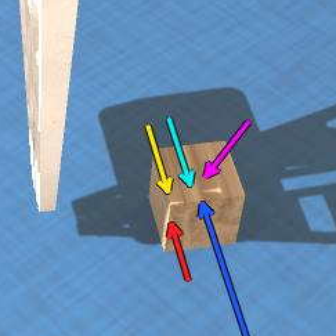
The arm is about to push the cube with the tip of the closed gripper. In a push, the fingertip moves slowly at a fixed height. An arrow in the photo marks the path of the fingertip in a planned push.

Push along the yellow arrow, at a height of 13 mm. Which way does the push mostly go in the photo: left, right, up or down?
down

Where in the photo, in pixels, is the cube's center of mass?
(194, 196)

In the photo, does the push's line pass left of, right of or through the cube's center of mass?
Left of it

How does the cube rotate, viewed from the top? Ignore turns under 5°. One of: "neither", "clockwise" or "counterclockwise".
counterclockwise
